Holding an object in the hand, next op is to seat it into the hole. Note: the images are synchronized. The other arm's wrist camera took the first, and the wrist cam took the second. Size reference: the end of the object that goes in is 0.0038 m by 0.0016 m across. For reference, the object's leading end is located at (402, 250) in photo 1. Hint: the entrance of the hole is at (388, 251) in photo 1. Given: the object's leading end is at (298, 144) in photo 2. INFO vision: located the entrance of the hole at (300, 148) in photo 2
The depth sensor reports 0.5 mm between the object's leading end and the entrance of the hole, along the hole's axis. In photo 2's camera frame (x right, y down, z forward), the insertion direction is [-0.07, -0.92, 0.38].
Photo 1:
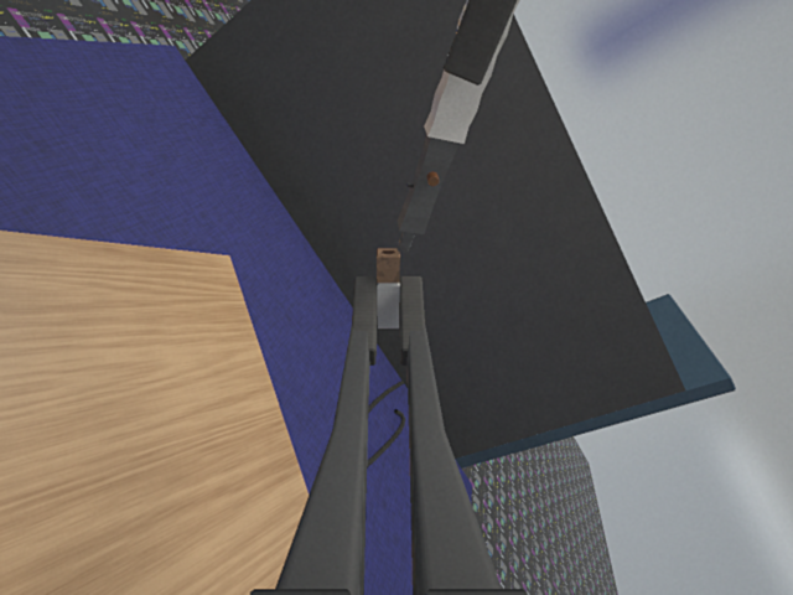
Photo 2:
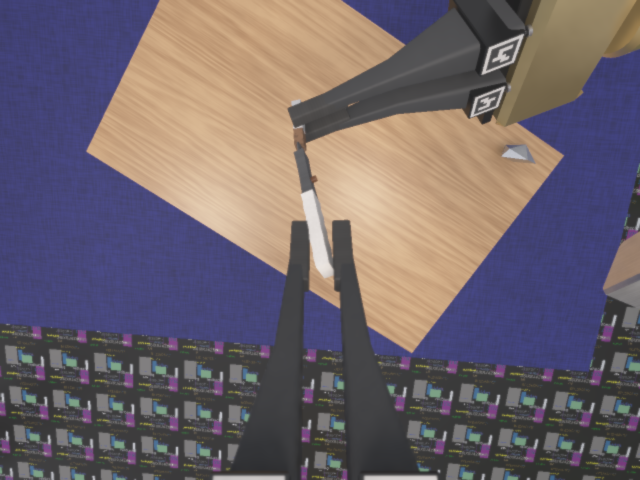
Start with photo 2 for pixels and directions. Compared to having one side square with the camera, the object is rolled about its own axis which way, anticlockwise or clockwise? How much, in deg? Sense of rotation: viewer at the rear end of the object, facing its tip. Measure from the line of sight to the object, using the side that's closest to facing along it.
Unclear from this view: probably between 6° clockwise and 44° anticlockwise. A closer look or another angle would help.

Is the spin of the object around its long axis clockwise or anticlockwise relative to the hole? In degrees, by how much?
Unclear from this view: somewhere between 1° anticlockwise and 32° anticlockwise. I'd look again from closer, or from another side.

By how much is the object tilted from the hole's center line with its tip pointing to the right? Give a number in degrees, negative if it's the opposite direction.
-6

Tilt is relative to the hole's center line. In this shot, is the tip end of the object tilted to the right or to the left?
It's tilted to the left.

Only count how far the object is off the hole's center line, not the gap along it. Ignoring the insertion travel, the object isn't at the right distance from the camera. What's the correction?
Move it farther from the camera.

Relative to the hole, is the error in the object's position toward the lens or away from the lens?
Toward the lens

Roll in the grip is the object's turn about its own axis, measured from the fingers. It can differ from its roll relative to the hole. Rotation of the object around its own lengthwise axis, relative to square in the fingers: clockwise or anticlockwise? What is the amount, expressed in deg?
Can't tell exactly from this view: probably between 5° anticlockwise and 36° anticlockwise. A closer look or another angle would help.

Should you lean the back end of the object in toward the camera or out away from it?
away

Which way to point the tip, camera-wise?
Toward the camera.

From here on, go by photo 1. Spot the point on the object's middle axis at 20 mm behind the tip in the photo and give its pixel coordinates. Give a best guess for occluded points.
(422, 194)

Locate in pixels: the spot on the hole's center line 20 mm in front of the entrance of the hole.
(388, 189)

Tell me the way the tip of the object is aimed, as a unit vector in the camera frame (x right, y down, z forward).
[-0.25, 0.69, 0.67]

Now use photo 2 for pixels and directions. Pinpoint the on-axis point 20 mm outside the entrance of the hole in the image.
(302, 183)

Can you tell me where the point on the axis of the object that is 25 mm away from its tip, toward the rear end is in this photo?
(306, 179)

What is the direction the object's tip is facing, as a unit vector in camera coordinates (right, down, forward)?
[-0.16, -0.77, 0.62]

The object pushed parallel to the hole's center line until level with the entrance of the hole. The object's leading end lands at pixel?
(298, 143)

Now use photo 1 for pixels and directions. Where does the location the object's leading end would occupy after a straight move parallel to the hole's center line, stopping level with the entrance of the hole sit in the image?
(402, 252)
